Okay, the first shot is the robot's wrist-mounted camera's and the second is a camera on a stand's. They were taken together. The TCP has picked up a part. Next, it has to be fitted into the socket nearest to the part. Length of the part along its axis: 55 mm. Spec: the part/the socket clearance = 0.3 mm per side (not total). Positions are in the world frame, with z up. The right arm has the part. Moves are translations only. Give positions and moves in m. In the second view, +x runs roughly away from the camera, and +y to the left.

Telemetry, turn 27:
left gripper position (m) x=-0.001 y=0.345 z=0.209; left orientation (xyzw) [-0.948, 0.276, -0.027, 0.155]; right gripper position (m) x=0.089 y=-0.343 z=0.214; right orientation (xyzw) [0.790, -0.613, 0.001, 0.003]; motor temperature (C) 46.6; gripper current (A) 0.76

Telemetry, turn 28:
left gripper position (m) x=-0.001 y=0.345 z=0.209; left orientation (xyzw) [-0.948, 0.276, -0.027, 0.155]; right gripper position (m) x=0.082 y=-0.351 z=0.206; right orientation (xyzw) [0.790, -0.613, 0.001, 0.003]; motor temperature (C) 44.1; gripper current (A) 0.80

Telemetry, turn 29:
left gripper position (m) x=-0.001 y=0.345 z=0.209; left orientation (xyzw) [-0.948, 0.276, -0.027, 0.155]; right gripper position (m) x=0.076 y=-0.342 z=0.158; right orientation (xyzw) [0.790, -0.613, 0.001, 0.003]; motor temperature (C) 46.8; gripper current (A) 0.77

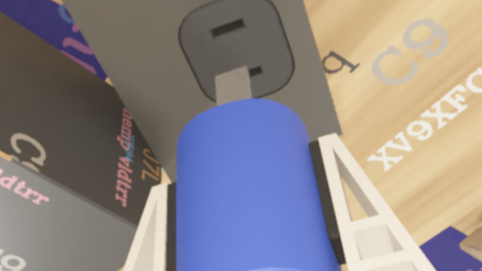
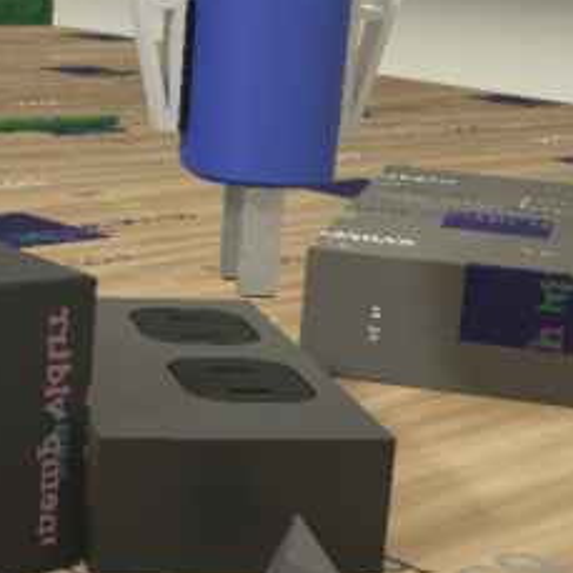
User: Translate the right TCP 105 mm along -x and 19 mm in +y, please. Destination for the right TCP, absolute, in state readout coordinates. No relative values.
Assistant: x=-0.029 y=-0.323 z=0.158

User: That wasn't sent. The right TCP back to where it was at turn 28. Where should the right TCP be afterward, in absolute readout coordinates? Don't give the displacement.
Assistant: x=0.082 y=-0.351 z=0.206
